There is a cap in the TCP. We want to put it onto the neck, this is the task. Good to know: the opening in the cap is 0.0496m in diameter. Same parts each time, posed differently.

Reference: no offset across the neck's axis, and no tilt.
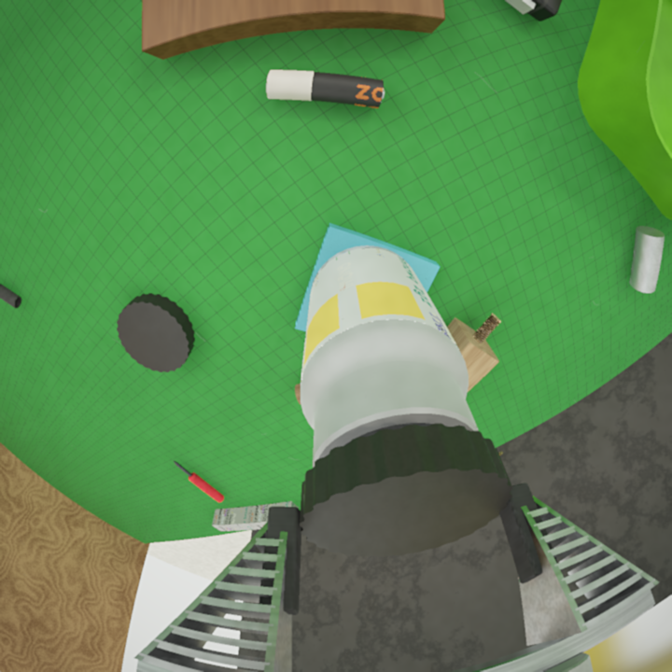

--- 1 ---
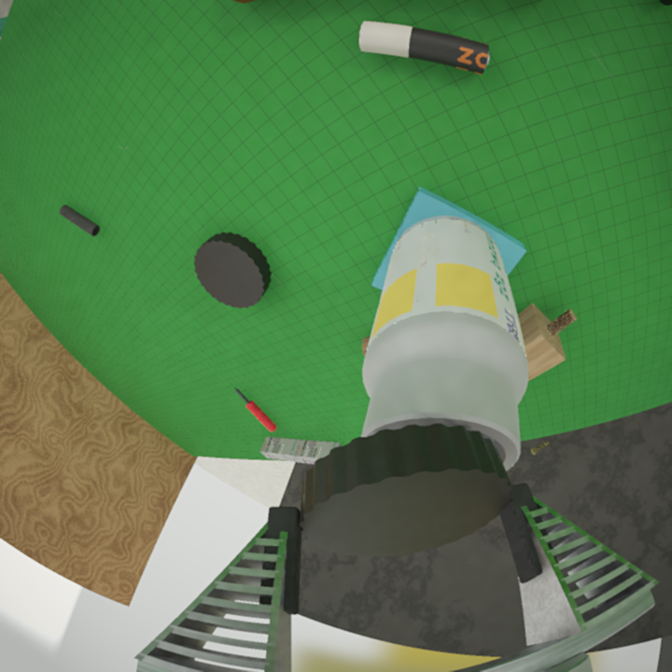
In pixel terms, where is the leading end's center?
(402,487)

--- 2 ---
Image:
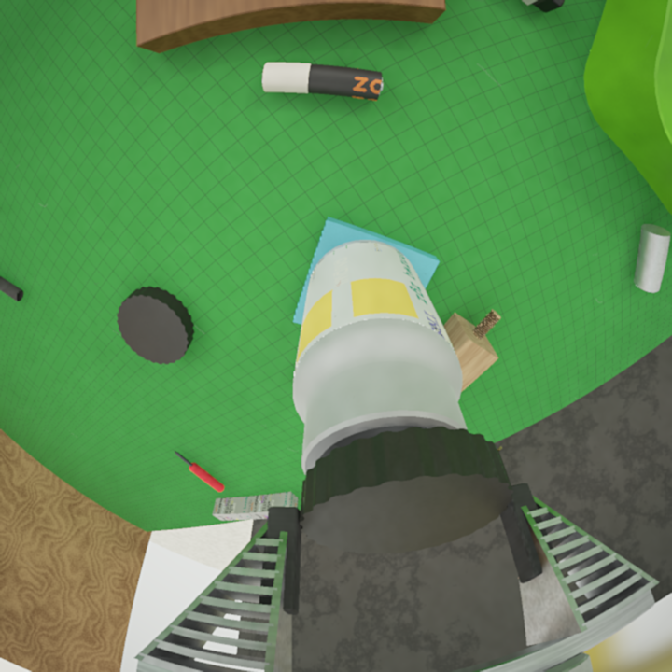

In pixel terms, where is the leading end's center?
(403,486)

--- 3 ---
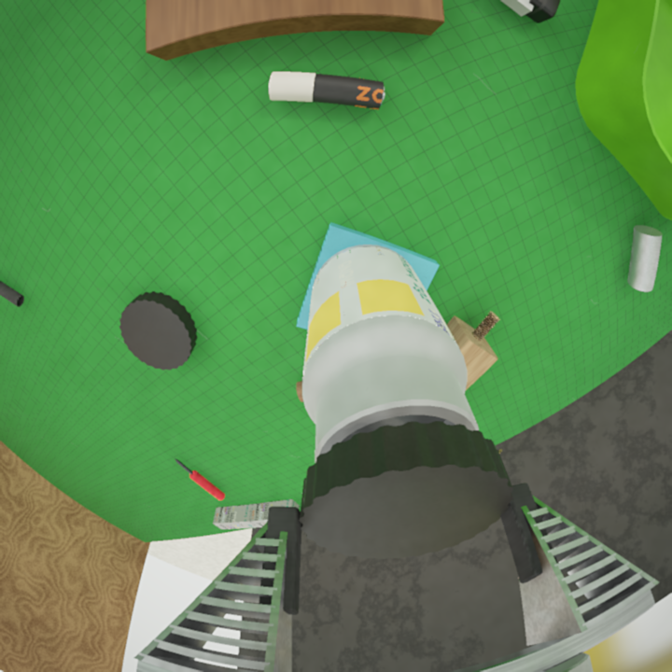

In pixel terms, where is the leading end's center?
(403,487)
